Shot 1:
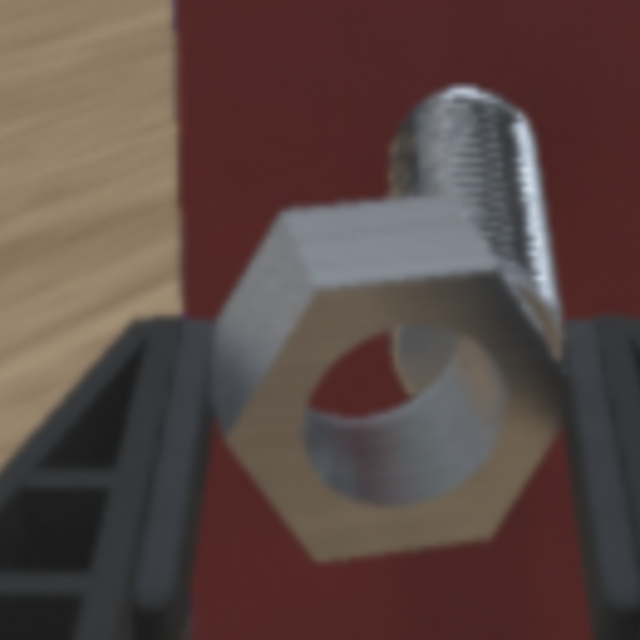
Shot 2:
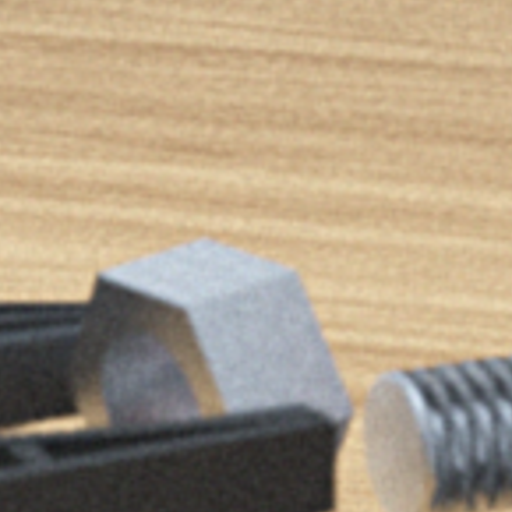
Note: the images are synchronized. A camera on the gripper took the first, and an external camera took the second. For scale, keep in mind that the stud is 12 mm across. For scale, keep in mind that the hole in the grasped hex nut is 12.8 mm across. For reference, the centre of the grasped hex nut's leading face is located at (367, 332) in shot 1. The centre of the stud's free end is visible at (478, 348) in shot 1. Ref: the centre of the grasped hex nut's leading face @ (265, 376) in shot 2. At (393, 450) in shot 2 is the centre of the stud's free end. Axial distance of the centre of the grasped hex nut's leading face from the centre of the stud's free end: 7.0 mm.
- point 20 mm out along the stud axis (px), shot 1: (489, 497)
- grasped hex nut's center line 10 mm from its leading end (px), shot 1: (405, 416)
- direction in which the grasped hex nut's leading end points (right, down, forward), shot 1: [-0.24, -0.39, 0.89]
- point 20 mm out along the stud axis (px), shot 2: (138, 489)
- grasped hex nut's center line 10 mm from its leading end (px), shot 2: (155, 414)
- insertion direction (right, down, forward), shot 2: [0.90, -0.14, 0.41]
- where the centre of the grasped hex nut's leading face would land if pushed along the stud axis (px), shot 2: (351, 363)
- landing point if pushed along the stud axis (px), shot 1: (367, 286)
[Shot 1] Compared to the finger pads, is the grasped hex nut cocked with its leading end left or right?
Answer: left
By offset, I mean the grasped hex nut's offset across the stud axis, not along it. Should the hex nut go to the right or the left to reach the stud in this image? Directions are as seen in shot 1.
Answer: The right
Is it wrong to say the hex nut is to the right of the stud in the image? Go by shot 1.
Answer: Yes
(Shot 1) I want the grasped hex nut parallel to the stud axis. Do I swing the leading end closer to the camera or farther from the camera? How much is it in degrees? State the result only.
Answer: farther, 6°
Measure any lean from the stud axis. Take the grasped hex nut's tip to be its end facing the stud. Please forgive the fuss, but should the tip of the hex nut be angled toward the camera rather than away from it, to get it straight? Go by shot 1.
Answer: No
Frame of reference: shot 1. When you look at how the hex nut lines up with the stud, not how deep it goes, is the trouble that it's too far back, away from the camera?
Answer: No
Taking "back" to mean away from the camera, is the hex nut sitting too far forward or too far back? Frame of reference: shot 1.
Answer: too far forward
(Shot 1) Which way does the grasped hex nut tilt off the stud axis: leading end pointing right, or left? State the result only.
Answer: left
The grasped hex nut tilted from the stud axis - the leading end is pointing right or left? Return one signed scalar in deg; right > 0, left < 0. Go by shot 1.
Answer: -14
